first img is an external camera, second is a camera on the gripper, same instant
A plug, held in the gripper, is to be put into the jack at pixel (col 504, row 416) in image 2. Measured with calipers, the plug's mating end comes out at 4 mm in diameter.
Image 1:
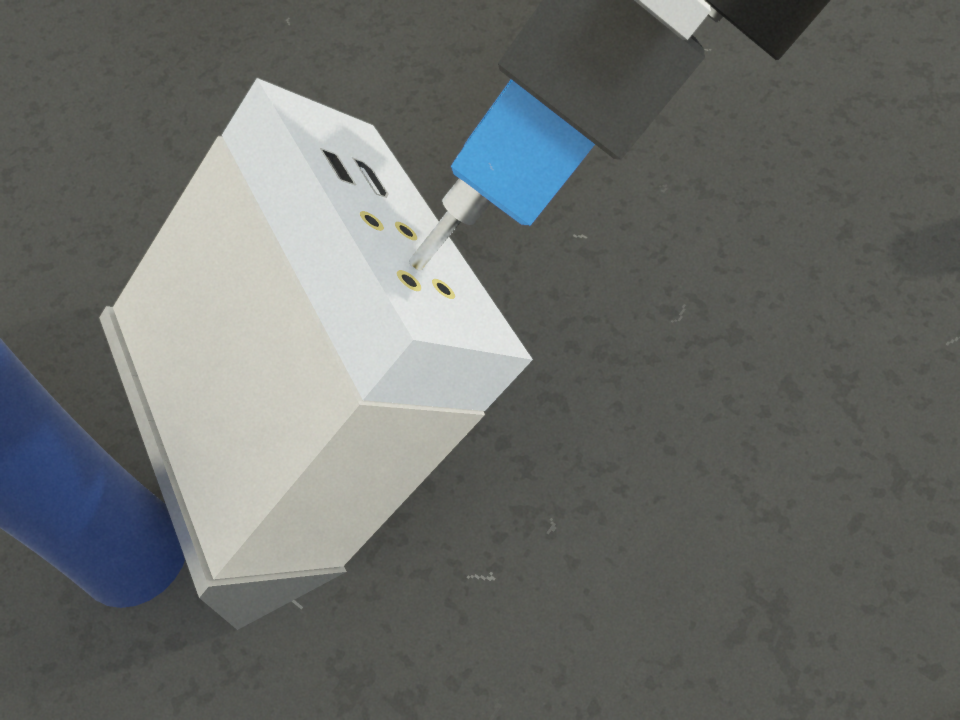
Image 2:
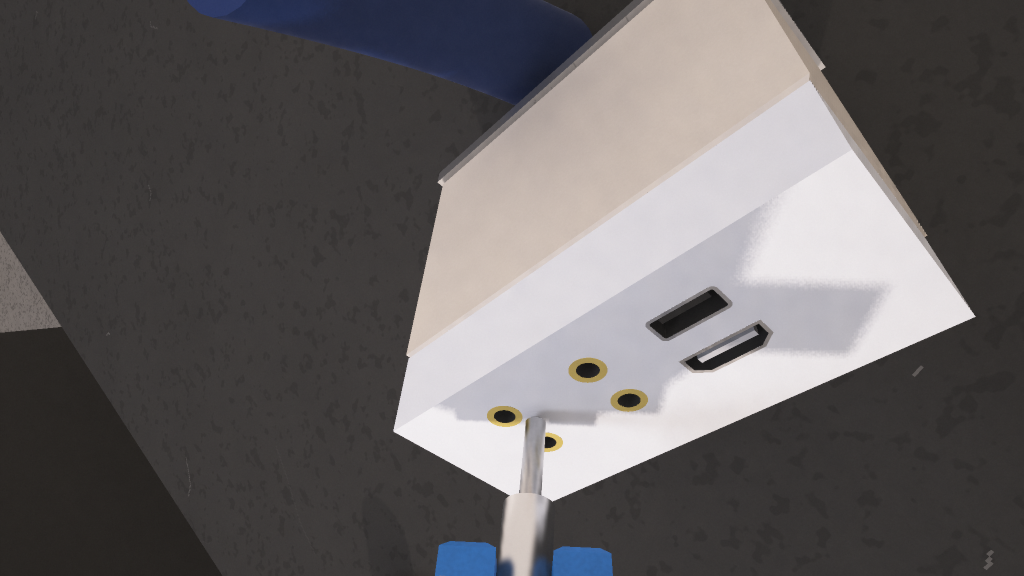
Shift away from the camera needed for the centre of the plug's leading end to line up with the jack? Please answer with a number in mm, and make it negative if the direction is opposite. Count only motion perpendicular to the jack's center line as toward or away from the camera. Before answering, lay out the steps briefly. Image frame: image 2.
Image 2: tip at (536, 420), jack at (504, 416)
Image 1: tip at (414, 266), jack at (409, 280)
Let g be the gap along the axis, d the offset away from image 2's camera, and s the offset to the right in image 2
s ≈ 6.2 mm
In image 2 it looks 0.3 mm out along the axis: 0.82 g + 0.58 d - 0.02 s = 0.3
In image 1 it looks -1.2 mm across the axis (right is positive): 1.0 d - 0.06 s = -1.2
Solving: g = 1.1 mm, d = -0.8 mm
Answer: 0.8

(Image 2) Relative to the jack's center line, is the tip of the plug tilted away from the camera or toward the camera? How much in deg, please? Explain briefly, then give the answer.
If it were straight, the plug would be seen about 55° from end-on
It's seen about 55° from end-on
Its tail end leans 55 - 55 = 0°
Answer: 0°

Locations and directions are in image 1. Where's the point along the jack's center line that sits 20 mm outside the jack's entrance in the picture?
(460, 217)

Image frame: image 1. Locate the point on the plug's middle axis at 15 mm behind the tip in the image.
(451, 220)

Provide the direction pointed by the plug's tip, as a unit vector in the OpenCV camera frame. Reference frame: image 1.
[-0.60, 0.66, 0.46]

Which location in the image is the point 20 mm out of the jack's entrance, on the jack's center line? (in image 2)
(498, 511)

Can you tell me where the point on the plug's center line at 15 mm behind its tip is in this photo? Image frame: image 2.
(530, 490)

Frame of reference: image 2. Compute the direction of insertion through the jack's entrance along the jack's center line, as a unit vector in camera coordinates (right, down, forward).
[0.05, -0.69, 0.72]

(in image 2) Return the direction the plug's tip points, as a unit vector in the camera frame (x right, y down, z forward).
[0.09, -0.69, 0.72]

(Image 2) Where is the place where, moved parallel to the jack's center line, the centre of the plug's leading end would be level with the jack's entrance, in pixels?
(536, 415)

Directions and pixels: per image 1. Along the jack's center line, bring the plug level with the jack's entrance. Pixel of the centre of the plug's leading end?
(411, 269)

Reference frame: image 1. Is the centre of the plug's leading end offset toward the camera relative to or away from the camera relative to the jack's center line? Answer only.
away

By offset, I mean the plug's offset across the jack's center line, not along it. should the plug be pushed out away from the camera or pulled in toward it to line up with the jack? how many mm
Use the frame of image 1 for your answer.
pulled in toward the camera, 6.1 mm
